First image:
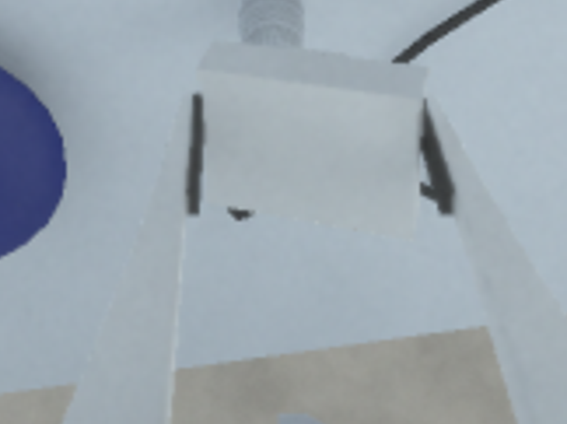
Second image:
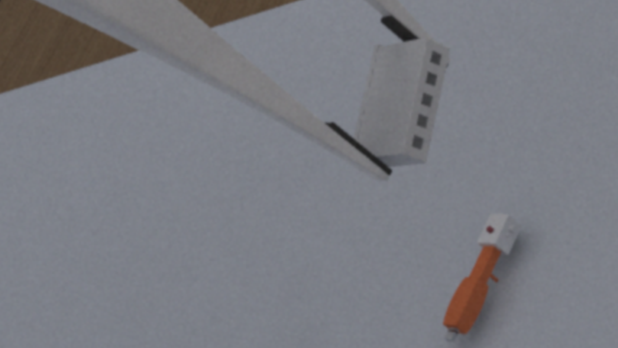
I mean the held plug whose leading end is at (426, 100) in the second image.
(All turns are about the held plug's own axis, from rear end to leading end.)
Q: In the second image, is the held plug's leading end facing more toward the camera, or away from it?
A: toward
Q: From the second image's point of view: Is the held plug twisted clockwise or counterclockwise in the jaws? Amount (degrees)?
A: counterclockwise, 16 degrees
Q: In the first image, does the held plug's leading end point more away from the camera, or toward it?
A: away
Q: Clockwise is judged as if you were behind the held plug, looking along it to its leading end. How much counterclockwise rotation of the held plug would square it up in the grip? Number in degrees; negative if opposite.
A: 16
